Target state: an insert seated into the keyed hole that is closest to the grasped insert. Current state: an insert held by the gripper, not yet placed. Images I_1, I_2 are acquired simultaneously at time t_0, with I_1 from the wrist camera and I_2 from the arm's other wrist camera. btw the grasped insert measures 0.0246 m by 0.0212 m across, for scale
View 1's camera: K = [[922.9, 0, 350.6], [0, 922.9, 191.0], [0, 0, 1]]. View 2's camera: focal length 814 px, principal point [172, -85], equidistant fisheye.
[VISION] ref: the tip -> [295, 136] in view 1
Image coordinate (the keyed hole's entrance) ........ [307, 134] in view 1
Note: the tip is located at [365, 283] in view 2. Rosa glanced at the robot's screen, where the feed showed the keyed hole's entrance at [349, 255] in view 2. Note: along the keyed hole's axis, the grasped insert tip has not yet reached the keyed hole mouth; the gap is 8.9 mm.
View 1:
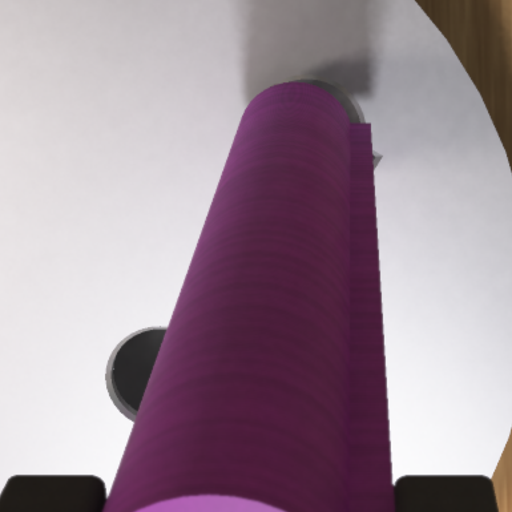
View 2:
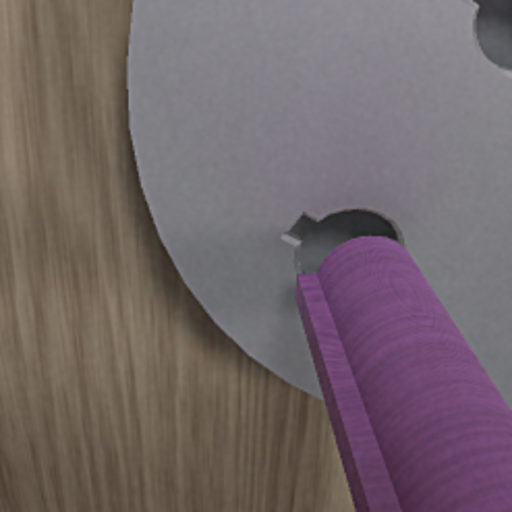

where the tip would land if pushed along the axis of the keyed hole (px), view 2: [358, 259]

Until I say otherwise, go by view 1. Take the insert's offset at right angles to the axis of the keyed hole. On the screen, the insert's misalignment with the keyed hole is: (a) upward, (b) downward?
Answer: (a) upward

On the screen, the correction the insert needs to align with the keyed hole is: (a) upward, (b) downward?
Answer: (b) downward

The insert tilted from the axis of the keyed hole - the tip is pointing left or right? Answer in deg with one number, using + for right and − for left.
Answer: 2

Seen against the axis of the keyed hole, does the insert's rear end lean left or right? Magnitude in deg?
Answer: left, 2°
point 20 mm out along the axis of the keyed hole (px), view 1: [305, 154]
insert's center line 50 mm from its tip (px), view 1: [275, 257]
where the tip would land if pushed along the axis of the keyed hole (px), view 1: [296, 128]
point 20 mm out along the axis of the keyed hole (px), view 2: [364, 312]

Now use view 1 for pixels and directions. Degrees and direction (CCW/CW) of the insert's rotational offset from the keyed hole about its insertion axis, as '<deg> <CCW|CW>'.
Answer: 31 CCW

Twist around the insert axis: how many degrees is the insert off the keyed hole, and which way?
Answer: 31°, counterclockwise

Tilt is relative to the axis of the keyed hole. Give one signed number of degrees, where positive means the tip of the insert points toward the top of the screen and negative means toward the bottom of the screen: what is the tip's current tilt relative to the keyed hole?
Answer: 9

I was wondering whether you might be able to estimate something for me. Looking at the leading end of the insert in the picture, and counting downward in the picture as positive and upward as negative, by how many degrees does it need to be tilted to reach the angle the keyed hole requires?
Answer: +9°
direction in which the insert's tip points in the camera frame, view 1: [0.00, -0.38, 0.92]

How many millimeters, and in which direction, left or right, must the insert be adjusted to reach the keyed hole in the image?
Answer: 2.0 mm, right

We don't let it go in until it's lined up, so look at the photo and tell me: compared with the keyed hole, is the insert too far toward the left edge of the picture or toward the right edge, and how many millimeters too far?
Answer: Toward the left edge, 2.0 mm
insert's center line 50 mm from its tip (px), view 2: [434, 426]
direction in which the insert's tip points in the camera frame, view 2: [0.01, -0.01, 1.00]
